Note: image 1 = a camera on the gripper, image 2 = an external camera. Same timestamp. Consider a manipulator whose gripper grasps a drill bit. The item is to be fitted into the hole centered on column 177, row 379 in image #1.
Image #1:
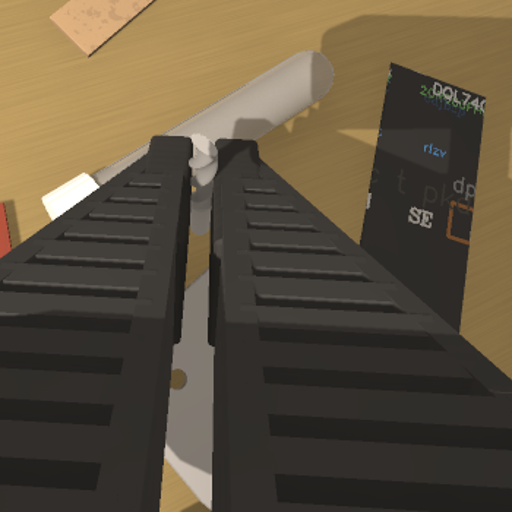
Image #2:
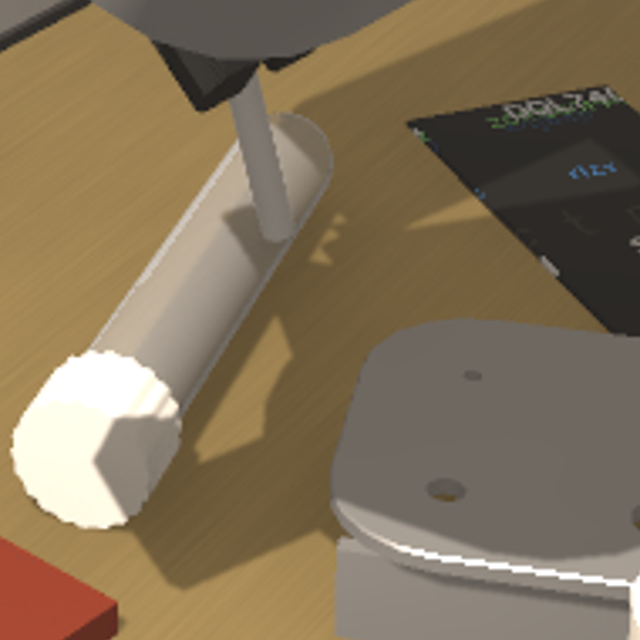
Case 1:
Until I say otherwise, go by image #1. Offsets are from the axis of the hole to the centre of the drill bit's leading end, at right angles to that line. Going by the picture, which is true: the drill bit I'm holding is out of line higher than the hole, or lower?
higher
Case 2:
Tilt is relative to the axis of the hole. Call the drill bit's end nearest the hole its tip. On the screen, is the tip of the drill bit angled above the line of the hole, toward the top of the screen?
No
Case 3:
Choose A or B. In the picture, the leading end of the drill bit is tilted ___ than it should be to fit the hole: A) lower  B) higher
A
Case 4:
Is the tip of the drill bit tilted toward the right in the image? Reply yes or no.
yes
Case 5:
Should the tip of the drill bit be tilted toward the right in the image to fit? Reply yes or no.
no
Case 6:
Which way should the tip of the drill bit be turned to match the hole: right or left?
Left
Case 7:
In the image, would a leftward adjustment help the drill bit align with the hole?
Yes
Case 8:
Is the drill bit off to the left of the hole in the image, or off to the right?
It's off to the right.
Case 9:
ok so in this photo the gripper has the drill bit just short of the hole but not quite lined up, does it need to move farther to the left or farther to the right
farther to the left
